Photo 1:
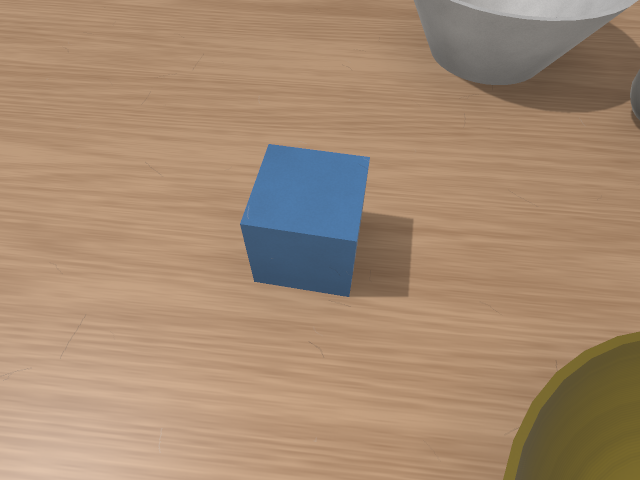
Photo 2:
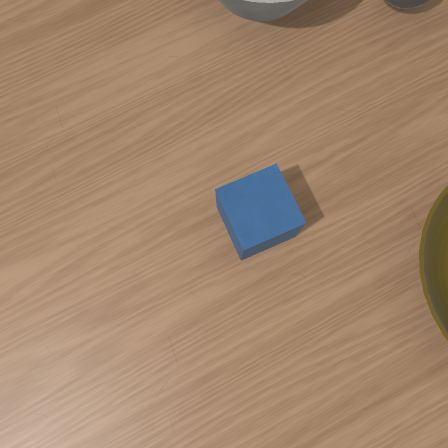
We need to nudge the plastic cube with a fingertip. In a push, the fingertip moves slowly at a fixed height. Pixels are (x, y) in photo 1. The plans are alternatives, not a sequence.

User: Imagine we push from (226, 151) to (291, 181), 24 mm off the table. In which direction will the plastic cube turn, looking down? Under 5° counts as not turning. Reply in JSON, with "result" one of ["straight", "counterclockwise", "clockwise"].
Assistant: {"result": "clockwise"}

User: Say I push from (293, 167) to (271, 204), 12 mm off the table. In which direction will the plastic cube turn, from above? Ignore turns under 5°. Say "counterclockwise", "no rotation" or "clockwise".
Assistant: counterclockwise

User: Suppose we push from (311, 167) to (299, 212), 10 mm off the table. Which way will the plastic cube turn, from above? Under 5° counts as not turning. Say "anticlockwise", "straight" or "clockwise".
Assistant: anticlockwise

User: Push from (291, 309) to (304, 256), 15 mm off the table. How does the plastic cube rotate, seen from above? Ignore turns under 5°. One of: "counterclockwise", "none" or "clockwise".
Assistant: none

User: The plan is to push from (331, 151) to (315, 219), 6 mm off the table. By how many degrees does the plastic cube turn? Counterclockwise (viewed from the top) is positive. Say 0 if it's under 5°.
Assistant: 0

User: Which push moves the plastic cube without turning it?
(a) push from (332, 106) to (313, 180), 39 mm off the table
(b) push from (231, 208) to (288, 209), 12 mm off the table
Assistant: (a)

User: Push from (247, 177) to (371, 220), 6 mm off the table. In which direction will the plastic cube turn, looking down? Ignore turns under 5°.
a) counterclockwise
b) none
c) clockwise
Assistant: c

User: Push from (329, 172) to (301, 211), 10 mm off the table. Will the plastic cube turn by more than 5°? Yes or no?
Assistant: Yes

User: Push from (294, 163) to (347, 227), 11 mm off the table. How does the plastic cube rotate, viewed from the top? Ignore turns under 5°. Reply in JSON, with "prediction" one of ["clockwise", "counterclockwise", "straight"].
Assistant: {"prediction": "clockwise"}

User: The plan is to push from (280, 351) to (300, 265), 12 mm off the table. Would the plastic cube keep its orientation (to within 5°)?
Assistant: Yes.

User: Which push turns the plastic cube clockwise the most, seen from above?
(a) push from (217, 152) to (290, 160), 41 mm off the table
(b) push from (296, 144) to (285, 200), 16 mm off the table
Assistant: (a)
